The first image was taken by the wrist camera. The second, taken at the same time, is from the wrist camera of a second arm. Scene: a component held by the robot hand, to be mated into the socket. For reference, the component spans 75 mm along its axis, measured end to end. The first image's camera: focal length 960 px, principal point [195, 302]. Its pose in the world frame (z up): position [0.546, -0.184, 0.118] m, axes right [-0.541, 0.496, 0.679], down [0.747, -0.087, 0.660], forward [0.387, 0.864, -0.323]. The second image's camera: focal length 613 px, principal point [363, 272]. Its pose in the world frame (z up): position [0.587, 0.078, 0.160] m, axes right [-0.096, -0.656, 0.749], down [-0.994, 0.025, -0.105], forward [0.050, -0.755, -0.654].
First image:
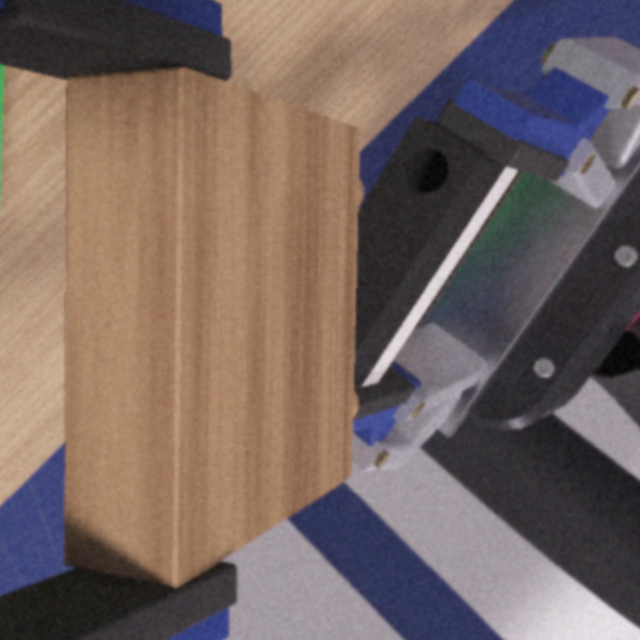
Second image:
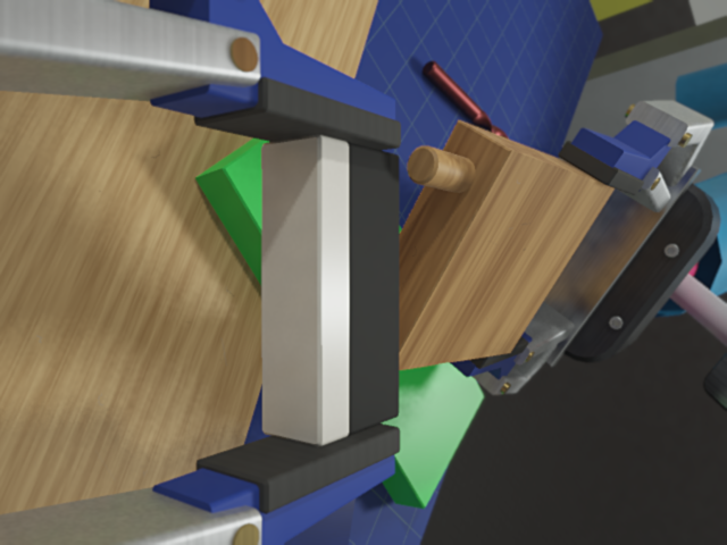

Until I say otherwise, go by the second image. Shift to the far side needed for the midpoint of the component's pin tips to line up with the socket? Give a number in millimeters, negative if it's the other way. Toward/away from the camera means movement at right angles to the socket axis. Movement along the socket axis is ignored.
+0.4

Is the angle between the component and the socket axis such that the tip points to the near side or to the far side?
Far side

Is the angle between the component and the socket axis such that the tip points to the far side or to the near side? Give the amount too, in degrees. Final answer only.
5 degrees to the far side

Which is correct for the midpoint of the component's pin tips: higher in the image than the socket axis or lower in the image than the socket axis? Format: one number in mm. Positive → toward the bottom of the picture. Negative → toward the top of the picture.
-7.9

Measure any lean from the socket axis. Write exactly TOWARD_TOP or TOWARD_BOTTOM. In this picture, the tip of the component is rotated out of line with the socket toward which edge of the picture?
TOWARD_TOP

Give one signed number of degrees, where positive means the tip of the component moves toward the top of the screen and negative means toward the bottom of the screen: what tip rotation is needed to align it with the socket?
-2

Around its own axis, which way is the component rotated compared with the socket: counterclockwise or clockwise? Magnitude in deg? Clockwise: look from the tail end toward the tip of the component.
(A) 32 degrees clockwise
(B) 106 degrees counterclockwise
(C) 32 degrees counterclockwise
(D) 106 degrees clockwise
C

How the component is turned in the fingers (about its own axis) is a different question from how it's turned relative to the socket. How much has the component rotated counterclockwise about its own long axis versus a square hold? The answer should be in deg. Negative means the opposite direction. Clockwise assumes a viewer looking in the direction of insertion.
-2

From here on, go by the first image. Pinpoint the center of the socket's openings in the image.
[369, 261]

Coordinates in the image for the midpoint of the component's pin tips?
[341, 298]

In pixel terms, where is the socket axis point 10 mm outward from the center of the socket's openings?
[346, 261]

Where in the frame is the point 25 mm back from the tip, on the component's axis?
[289, 305]

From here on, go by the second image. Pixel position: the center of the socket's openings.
[370, 285]

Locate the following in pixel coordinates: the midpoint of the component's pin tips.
[379, 247]

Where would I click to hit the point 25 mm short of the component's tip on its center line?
[446, 253]

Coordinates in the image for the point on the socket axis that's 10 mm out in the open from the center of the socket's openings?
[396, 284]

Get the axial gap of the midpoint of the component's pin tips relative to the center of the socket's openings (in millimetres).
2.8

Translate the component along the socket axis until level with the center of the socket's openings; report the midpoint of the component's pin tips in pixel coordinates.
[371, 247]

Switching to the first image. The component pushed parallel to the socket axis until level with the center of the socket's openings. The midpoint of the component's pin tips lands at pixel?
[348, 297]

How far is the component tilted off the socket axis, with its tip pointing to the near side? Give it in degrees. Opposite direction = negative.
-5

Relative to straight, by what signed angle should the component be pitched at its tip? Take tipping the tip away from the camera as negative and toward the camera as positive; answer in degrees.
+5°

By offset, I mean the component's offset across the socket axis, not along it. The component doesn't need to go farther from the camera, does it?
No, it doesn't.
